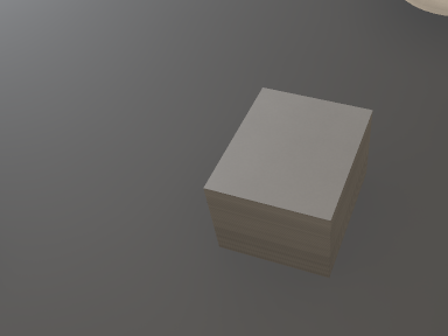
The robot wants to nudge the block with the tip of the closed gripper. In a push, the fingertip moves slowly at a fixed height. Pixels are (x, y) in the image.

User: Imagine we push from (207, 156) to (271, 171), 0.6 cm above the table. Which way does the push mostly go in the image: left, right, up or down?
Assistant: right

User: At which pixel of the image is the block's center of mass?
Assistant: (294, 179)

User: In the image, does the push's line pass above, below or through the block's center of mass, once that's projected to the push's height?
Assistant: Above it

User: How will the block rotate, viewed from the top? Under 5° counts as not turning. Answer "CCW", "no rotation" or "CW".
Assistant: CW
